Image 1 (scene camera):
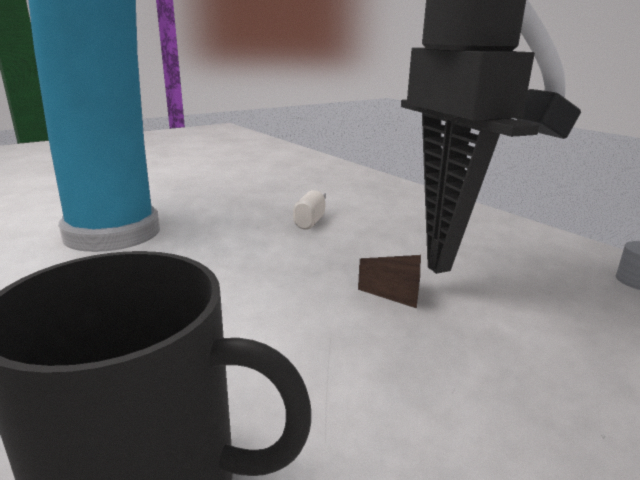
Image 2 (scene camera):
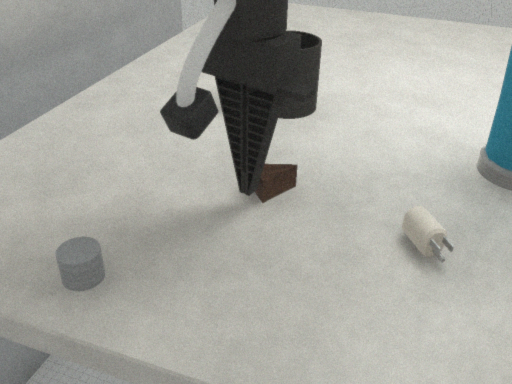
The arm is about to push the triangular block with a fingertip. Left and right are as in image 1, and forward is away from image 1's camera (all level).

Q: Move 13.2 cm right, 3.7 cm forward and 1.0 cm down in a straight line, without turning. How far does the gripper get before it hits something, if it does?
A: All the way
